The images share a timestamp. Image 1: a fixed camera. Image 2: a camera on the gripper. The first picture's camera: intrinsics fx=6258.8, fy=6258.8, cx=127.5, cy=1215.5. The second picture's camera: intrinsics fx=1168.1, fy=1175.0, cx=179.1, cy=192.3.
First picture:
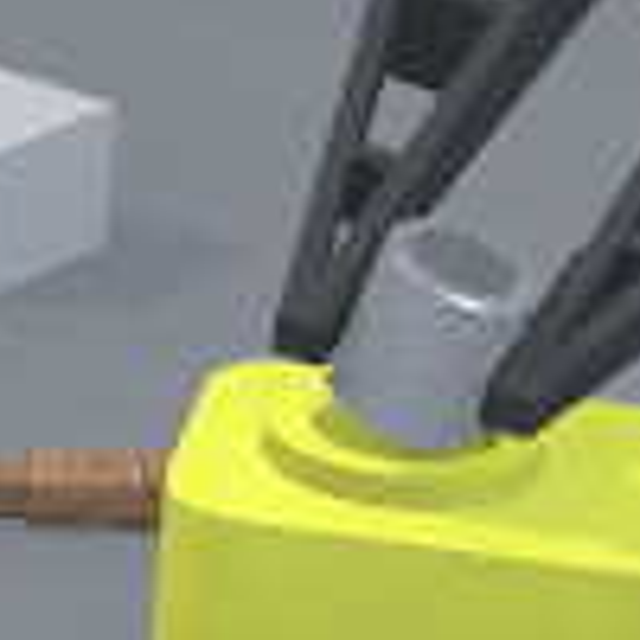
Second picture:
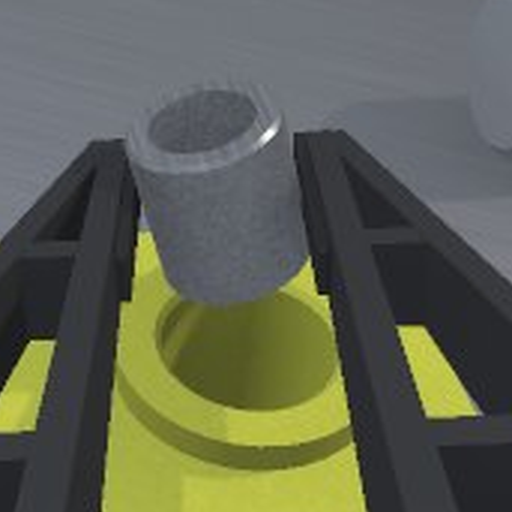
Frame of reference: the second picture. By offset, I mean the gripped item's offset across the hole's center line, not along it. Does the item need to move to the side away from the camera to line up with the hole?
No

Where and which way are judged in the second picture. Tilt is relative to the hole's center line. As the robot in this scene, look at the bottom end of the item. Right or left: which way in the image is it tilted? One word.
right

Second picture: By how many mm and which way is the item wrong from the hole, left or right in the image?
3 mm left
